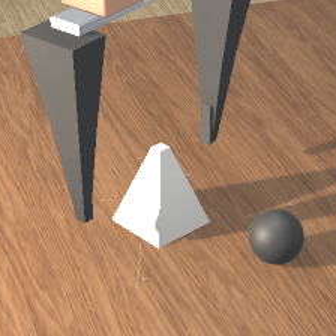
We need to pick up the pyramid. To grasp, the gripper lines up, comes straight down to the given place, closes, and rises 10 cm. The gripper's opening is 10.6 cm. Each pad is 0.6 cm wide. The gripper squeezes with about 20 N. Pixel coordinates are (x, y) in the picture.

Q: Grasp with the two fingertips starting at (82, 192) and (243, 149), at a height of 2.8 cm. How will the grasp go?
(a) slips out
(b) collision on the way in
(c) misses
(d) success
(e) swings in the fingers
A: d
